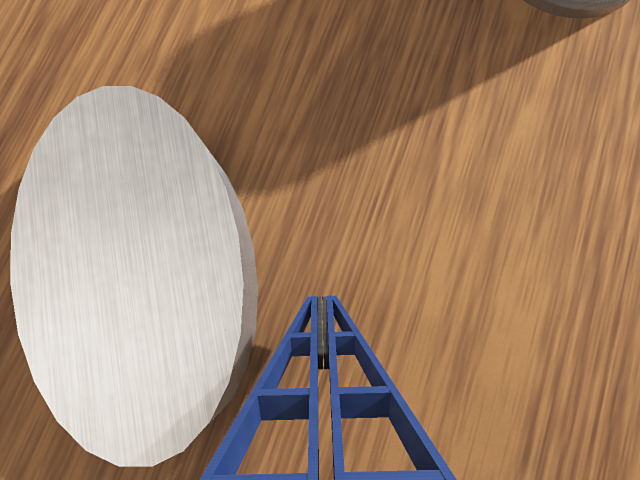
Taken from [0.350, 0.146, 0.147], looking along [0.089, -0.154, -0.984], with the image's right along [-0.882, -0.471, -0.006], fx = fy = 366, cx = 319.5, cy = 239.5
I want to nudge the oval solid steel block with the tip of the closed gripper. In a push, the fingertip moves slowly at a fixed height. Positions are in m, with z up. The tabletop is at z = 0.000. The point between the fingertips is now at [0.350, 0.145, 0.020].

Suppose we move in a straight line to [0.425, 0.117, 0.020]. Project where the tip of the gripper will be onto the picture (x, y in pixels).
[178, 139]

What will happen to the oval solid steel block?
It slides, and turns counterclockwise by about 20° (seen from above).

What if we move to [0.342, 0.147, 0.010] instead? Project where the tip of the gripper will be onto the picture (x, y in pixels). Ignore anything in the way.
[338, 318]

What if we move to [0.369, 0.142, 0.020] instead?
[278, 268]

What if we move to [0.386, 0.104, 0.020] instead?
[286, 156]
